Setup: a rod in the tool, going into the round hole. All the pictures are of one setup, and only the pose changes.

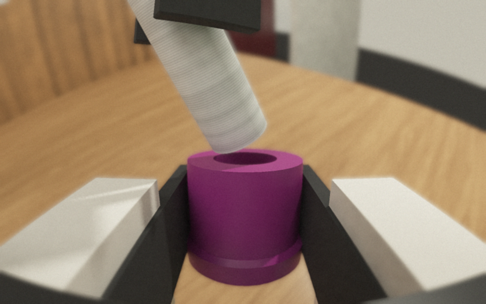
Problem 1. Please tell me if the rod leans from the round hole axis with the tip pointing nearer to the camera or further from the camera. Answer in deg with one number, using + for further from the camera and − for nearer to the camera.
+23
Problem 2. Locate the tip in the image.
[238, 133]
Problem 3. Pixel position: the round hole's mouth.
[245, 157]
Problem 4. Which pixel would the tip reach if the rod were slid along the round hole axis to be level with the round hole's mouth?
[238, 158]
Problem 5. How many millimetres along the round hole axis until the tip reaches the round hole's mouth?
6.4 mm

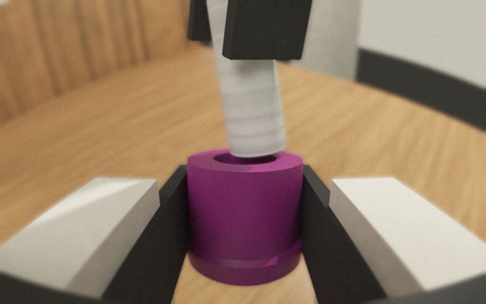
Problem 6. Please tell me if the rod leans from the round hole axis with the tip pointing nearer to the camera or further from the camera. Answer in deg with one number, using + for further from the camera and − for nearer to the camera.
+6
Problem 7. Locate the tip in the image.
[258, 147]
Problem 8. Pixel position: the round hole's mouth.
[245, 157]
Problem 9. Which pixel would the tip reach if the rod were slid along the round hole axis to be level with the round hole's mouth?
[257, 154]
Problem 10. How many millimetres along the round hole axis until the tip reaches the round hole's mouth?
1.9 mm

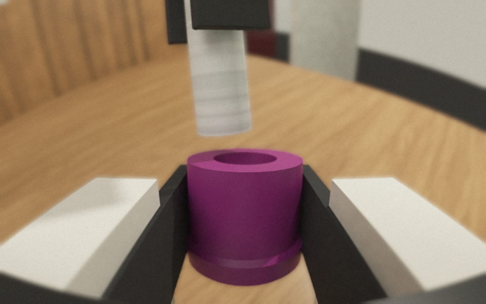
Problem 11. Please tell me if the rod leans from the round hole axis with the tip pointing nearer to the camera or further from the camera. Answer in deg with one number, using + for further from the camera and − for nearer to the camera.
+4
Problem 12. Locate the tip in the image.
[224, 130]
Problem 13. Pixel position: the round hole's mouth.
[245, 157]
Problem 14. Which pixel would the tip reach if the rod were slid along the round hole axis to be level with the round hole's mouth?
[225, 152]
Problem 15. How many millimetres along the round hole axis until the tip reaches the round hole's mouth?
6.4 mm

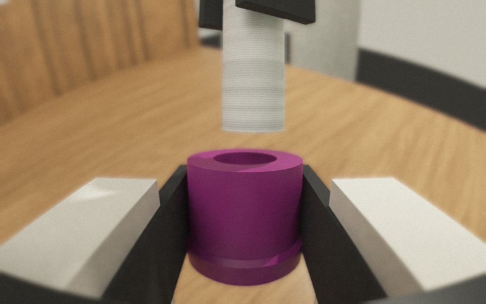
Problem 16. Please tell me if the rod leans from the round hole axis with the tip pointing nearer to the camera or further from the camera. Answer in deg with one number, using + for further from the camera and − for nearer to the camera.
0
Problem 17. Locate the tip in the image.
[253, 128]
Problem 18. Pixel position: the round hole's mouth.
[245, 157]
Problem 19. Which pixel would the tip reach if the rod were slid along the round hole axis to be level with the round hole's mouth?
[252, 159]
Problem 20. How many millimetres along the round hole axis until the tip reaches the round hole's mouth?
7.7 mm

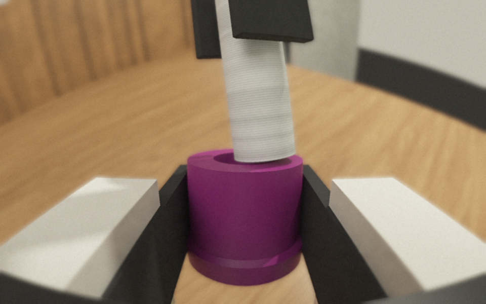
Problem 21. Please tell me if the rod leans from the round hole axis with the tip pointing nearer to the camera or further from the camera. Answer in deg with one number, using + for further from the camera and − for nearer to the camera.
-1
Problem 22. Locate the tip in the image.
[265, 155]
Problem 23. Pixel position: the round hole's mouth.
[245, 157]
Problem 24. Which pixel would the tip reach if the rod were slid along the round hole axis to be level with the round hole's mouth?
[264, 159]
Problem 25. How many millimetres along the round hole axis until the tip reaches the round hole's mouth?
1.2 mm

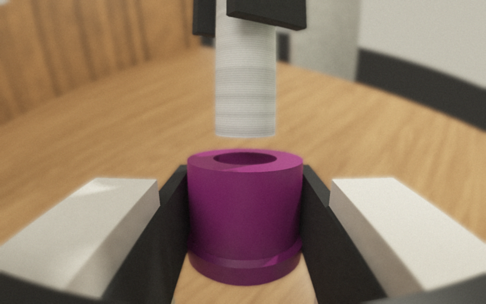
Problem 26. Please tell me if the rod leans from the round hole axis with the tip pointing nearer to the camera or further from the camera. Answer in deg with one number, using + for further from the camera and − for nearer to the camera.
0
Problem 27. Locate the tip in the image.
[245, 134]
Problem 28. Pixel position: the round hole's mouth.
[245, 157]
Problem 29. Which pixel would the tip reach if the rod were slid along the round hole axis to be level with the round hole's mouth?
[245, 157]
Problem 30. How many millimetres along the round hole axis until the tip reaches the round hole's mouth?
6.2 mm
